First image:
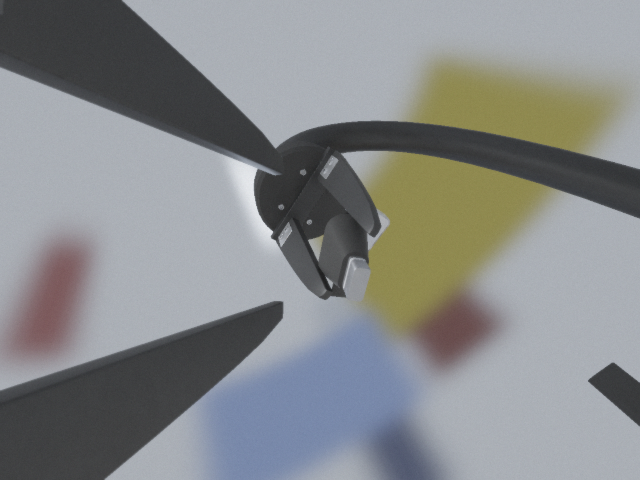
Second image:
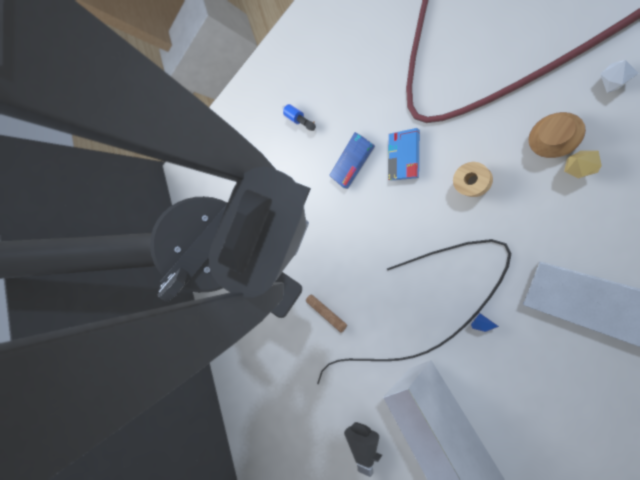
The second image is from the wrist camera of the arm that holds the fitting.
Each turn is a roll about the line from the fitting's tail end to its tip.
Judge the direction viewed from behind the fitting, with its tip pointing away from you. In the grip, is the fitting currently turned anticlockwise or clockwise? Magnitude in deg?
23° clockwise

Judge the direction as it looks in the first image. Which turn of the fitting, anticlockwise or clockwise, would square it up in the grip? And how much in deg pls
23° clockwise

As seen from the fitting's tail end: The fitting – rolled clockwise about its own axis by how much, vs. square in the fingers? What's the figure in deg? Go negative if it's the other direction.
23

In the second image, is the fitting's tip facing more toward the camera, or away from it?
Away
